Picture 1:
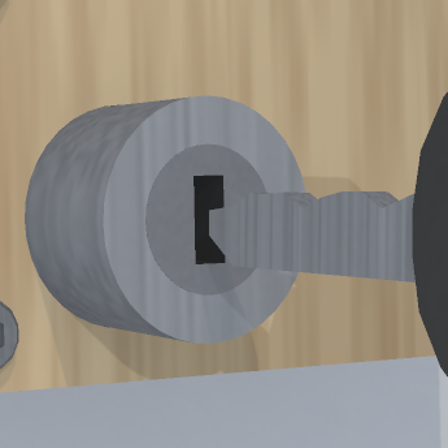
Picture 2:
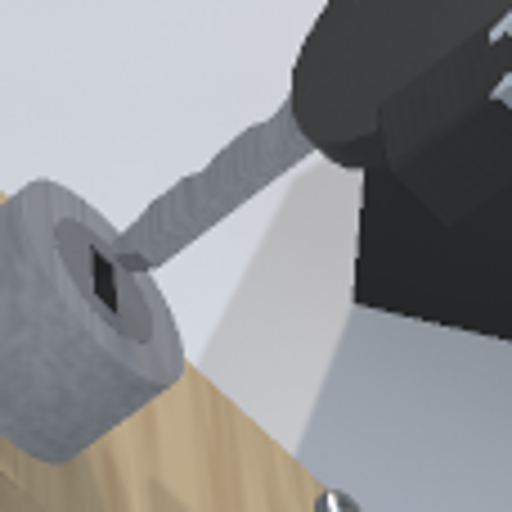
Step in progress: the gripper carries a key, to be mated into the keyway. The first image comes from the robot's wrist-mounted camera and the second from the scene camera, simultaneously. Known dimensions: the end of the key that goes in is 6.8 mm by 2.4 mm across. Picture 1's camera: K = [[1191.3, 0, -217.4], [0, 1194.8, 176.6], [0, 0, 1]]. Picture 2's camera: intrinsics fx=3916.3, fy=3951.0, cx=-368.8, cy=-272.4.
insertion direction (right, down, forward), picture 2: [-0.71, 0.61, 0.36]

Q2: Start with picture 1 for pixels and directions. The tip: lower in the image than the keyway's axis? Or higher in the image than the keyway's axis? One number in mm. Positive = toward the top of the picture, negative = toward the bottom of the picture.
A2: -0.2
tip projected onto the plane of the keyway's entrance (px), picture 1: (200, 222)
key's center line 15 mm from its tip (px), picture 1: (363, 228)
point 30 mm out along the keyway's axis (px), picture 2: (373, 78)
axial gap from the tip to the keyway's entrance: 2.6 mm
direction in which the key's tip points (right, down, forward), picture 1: [-0.32, 0.01, 0.95]
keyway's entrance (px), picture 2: (104, 280)

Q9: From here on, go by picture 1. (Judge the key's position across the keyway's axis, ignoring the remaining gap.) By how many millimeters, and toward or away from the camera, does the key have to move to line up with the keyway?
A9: 0.9 mm away from the camera.

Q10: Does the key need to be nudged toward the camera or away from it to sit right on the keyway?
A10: Away from it
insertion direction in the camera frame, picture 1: [-0.32, 0.01, 0.95]
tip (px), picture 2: (119, 258)
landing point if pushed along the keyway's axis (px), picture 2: (97, 275)

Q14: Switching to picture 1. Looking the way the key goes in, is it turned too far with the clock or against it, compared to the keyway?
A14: With it

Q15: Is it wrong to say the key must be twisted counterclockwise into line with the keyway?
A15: No

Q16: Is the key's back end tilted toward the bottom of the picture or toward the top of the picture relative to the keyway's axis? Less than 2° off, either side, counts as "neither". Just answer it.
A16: neither

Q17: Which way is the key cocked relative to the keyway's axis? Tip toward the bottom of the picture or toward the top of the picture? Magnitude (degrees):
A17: 0°
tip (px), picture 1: (221, 222)
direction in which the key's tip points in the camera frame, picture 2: [-0.70, 0.61, 0.36]
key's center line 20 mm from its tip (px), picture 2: (297, 123)
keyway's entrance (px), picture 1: (209, 219)

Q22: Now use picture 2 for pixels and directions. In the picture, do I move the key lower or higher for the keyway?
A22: Move it lower in the picture.

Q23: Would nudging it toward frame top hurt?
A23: Yes
